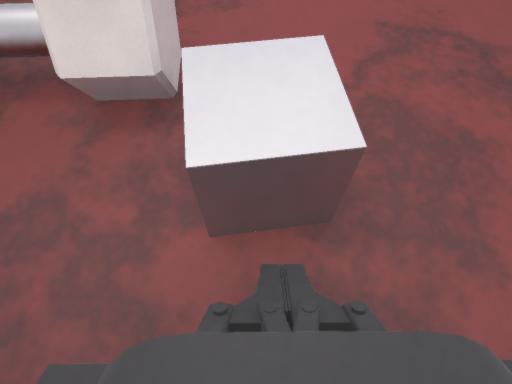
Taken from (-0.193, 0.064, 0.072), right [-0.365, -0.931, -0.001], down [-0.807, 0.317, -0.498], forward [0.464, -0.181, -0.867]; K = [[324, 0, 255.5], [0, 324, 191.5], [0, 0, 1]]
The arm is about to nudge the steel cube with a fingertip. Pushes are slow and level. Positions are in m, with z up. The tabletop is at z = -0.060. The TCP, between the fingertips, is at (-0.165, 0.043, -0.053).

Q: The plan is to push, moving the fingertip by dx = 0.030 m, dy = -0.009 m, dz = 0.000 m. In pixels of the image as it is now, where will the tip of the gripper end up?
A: (272, 206)

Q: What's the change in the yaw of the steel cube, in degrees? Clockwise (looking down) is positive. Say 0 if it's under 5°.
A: 0
